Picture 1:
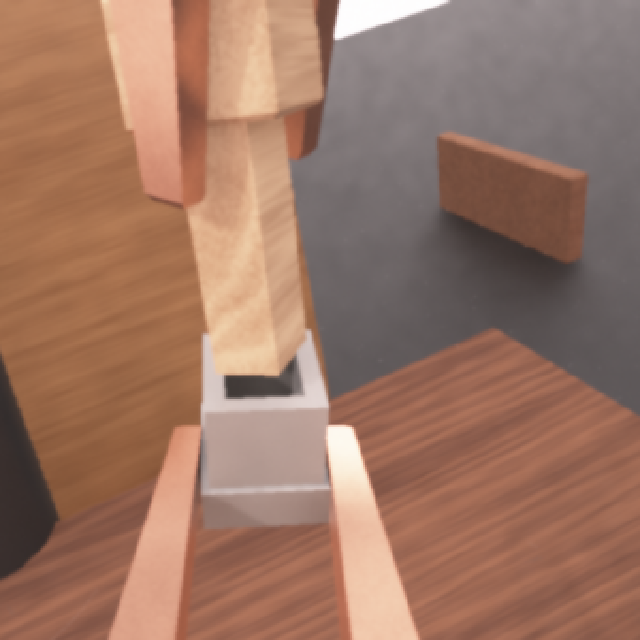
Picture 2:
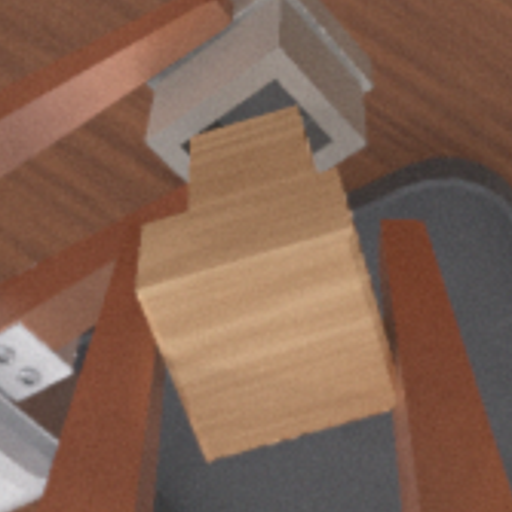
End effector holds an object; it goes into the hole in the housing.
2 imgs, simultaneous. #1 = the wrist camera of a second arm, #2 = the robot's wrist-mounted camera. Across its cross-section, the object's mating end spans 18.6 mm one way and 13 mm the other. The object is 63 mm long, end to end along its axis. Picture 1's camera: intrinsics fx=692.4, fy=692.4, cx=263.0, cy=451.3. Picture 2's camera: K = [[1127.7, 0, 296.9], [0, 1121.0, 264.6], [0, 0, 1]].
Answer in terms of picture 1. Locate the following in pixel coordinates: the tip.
[262, 355]
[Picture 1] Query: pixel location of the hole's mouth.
[261, 368]
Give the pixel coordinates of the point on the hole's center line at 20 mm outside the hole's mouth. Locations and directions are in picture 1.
[261, 277]
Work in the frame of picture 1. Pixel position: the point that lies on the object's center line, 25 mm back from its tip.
[245, 229]
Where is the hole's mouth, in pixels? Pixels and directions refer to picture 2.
[256, 143]
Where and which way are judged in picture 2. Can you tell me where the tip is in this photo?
[255, 155]
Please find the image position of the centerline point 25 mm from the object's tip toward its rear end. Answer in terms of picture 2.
[261, 218]
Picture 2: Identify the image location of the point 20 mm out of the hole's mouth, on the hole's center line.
[252, 213]
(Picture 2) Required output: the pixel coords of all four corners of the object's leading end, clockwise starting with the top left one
[190, 137], [297, 104], [318, 173], [214, 204]
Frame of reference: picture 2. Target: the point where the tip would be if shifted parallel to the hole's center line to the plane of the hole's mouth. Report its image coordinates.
[255, 145]
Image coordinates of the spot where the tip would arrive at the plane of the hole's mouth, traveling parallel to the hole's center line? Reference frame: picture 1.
[262, 369]
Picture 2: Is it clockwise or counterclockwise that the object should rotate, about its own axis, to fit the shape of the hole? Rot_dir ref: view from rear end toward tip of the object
counterclockwise
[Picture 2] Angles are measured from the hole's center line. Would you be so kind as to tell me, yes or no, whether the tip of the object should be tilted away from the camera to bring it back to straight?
No
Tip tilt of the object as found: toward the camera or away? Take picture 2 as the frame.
As found, the tip is tilted 12° away from the camera.
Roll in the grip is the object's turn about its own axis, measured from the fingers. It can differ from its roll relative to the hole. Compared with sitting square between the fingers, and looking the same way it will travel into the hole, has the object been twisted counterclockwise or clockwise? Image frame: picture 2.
counterclockwise
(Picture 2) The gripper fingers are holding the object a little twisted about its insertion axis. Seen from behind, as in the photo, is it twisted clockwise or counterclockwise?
Counterclockwise
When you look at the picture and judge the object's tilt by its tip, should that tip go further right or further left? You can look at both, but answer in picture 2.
The tip should go further right.
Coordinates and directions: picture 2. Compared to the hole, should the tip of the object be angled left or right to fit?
Right.
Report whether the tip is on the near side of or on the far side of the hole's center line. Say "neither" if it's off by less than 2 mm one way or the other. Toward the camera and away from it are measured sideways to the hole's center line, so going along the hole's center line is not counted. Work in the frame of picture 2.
neither
